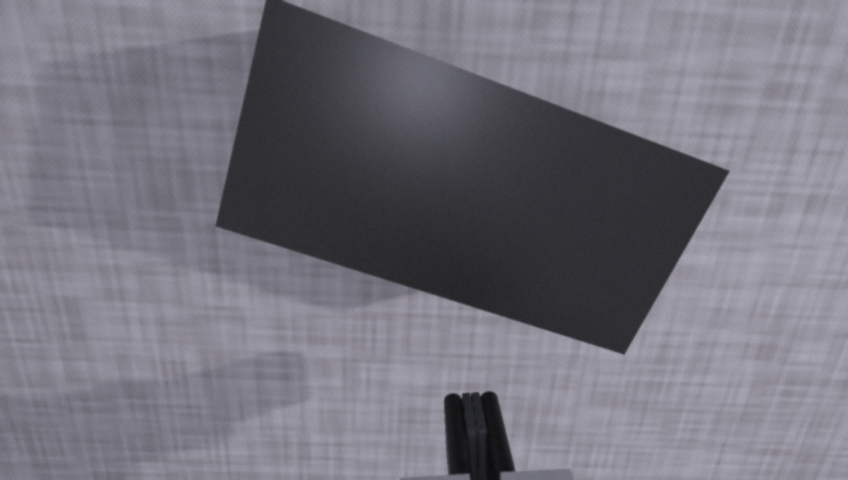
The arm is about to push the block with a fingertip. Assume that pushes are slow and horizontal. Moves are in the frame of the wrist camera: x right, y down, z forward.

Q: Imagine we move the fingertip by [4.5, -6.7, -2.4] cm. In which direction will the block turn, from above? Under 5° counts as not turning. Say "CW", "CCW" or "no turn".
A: CCW
